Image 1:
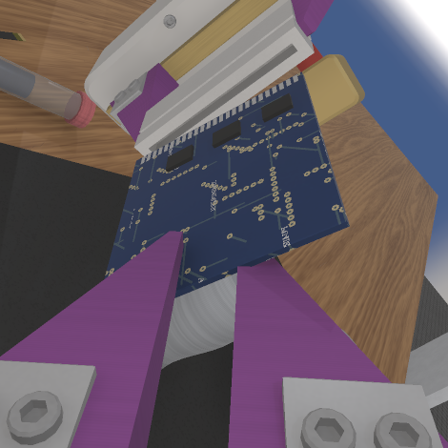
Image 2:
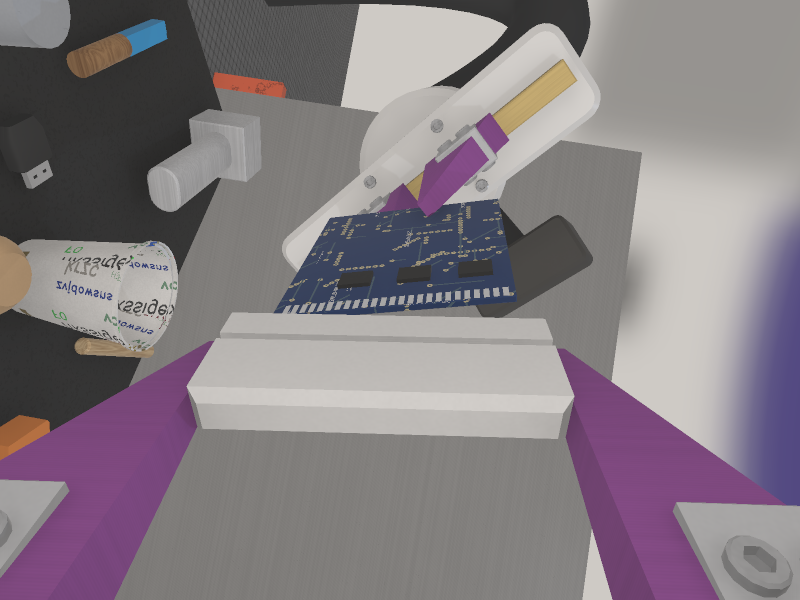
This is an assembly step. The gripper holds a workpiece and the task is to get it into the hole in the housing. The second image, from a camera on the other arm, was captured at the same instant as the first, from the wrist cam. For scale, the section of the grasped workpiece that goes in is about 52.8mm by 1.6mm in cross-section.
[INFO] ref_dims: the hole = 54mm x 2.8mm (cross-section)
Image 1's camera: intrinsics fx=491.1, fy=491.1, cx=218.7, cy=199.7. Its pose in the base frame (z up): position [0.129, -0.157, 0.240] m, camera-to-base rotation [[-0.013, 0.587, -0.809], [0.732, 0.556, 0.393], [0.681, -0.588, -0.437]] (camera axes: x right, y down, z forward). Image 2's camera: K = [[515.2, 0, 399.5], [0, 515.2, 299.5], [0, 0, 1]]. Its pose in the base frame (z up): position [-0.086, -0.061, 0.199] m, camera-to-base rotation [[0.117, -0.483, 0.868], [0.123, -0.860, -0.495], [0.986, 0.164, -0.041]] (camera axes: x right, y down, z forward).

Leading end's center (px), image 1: x=215, y=120
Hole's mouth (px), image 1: x=217, y=103
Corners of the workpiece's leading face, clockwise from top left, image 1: x=138, y=159, x=299, y=72, x=301, y=77, x=141, y=163
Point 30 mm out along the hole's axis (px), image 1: x=209, y=163
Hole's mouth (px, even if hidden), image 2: x=387, y=335
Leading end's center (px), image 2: x=390, y=309
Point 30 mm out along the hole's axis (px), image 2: x=394, y=266
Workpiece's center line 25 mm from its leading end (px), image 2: x=401, y=258
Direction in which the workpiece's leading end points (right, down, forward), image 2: [-0.10, 0.50, -0.86]
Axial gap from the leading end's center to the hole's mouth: 9 mm
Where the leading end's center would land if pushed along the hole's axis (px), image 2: x=387, y=334
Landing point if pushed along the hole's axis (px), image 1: x=217, y=104
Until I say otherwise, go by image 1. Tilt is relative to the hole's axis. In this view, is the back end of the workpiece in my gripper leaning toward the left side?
No
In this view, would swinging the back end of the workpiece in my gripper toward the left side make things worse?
No
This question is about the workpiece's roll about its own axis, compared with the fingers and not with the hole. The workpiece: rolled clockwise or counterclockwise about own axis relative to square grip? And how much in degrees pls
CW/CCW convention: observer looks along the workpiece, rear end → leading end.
31 degrees counterclockwise
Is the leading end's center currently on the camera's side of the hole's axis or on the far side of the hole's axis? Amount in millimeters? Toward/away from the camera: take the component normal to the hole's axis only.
0 mm
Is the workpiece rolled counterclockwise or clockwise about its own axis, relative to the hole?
Clockwise
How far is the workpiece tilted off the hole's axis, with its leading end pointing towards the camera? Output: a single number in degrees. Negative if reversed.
-2
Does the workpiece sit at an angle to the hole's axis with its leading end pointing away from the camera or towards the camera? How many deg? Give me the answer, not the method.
2 degrees away
